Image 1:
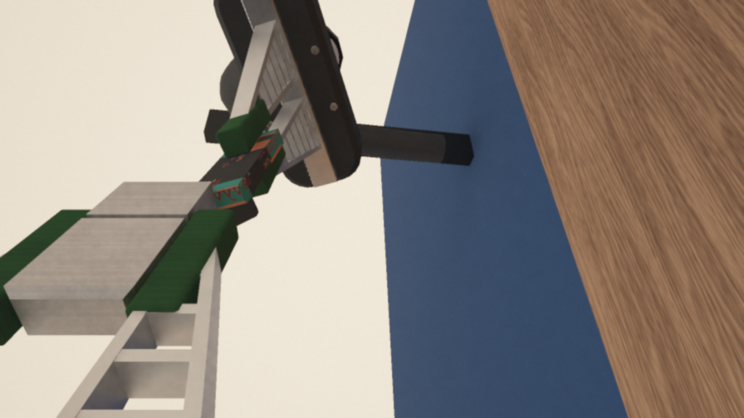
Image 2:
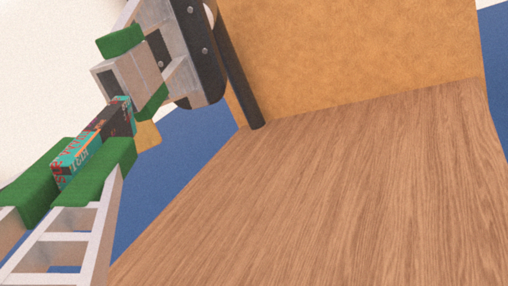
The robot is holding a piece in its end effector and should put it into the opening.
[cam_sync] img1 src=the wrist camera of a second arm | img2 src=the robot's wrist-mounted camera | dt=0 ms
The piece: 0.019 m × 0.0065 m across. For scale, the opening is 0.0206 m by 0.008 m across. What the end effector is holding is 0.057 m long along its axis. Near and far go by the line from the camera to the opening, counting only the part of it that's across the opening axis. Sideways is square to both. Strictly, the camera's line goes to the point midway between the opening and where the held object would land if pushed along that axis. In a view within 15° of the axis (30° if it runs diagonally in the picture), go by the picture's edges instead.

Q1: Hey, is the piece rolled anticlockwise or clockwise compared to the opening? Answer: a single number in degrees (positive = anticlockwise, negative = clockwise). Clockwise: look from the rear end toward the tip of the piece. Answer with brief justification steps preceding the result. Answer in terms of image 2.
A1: Across its tip, its midline runs from [120, 114] to [133, 114]
Matched to the opening, that would run from [120, 115] to [133, 112]
So it's rolled about 16° clockwise
Answer: -16
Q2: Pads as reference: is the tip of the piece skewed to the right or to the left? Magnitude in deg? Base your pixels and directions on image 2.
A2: 2° left
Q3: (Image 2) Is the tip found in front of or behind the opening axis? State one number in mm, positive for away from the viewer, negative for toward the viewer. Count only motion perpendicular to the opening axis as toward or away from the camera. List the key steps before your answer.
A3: Tip at [127, 114], opening at [114, 91]
Gap along the axis ≈ 2.9 mm
Pushed straight in, it lands at [129, 111]
Its miss has a component of 5.6 px away from the viewer
Scale that way ≈ 1.8 px/mm
Offset = 5.6 / 1.8 = 3.1 mm
Answer: 3.1
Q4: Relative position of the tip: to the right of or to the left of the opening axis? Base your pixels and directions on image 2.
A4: Right
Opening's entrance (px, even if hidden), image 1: [173, 200]
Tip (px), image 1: [214, 201]
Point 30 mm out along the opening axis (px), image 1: [205, 162]
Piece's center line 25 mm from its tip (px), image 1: [238, 170]
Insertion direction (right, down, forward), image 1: [0.00, 0.48, -0.88]
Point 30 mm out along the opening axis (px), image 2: [84, 118]
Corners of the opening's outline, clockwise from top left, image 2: [95, 73], [111, 68], [132, 108], [117, 113]
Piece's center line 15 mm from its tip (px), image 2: [115, 128]
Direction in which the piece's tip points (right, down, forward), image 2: [-0.03, -0.51, 0.86]
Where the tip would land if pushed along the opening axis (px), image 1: [211, 206]
